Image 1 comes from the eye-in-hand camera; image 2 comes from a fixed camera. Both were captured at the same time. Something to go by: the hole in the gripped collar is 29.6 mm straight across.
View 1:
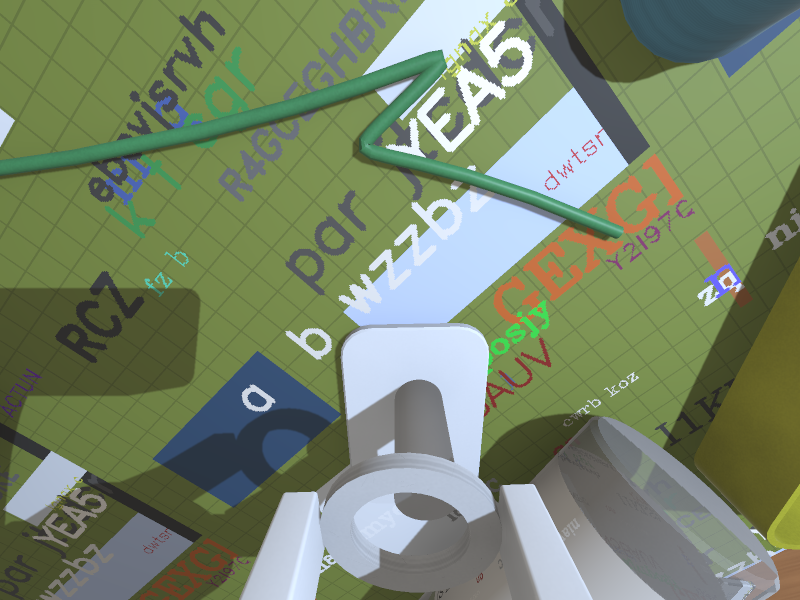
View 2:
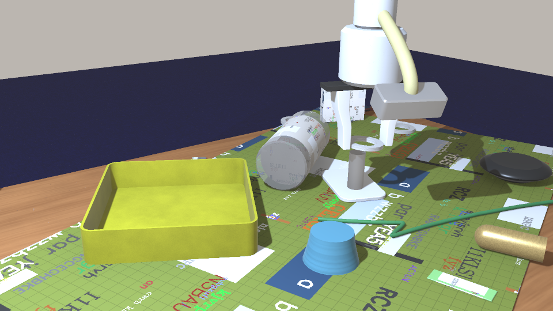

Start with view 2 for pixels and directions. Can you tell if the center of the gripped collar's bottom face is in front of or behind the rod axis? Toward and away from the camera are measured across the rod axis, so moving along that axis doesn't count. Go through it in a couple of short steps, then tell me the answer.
View 2: leading end at [363, 145], rod at [357, 152]
View 1: leading end at [410, 518], rod at [427, 497]
Let g be the gap along the axis, d the offset away from view 2's camera, and s the offset to the right in view 2
s ≈ 6.8 mm
In view 2 it looks 8.5 mm out along the axis: 0.94 g + 0.34 d = 8.5
In view 1 it looks -4.8 mm across the axis (right is positive): -0.47 d - 0.88 s = -4.8
Solving: g = 10.0 mm, d = -2.5 mm
So: in front
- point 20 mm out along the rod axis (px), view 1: [434, 572]
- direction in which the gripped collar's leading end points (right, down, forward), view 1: [0.06, -0.38, 0.92]
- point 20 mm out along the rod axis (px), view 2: [358, 136]
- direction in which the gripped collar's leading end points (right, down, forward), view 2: [-0.08, 0.94, 0.33]
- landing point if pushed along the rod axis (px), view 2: [363, 153]
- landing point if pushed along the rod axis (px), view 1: [409, 484]
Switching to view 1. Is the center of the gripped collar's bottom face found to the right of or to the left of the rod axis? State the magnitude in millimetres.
5.0 mm left
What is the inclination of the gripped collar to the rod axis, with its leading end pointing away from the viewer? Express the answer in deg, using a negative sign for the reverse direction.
0
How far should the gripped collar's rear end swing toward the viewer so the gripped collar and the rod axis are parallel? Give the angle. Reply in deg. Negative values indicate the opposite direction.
0
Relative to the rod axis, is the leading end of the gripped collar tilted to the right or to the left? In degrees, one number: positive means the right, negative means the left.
+4
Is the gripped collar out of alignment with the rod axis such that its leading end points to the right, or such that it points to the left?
right
